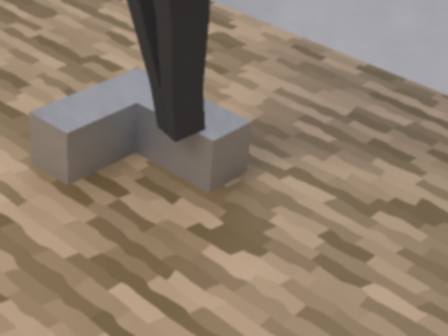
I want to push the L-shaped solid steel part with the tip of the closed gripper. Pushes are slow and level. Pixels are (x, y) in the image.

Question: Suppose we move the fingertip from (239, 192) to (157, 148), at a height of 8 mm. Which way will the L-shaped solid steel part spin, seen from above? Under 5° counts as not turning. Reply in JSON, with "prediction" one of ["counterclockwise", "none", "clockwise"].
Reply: {"prediction": "none"}
